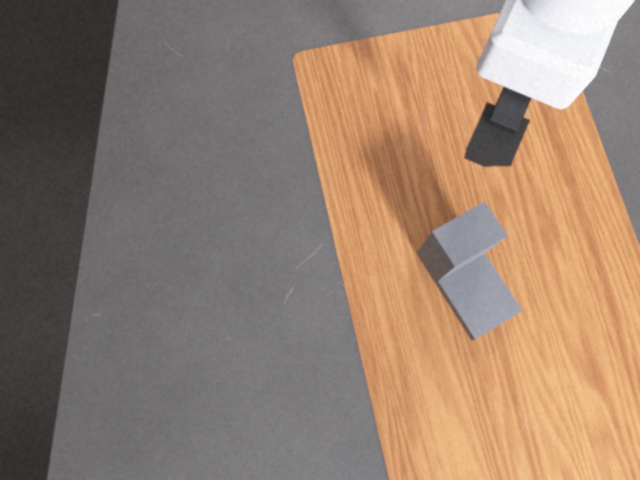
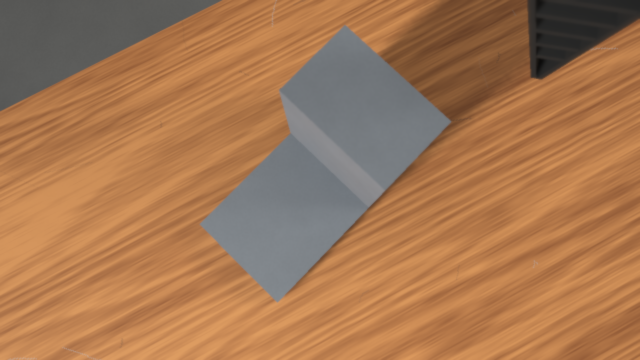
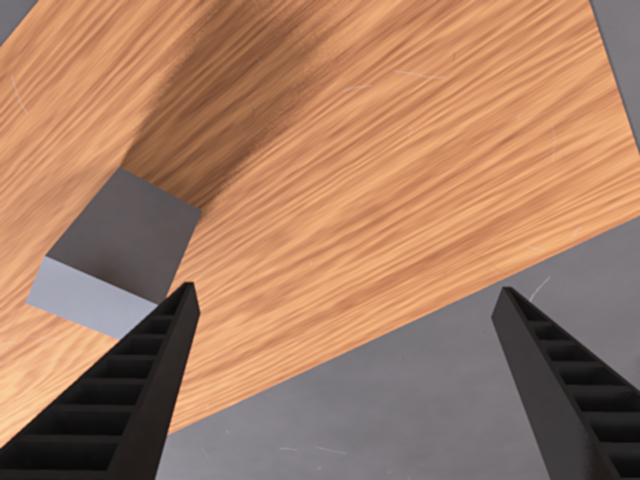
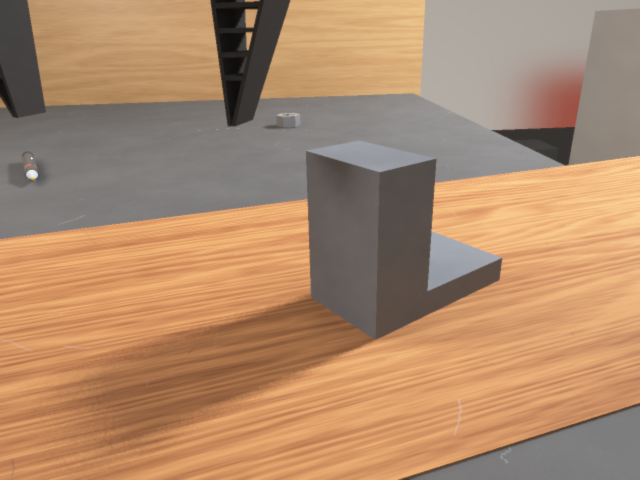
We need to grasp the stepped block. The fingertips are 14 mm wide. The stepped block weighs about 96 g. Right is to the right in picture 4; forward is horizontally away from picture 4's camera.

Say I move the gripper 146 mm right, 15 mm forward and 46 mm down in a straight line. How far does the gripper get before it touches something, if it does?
About 46 mm
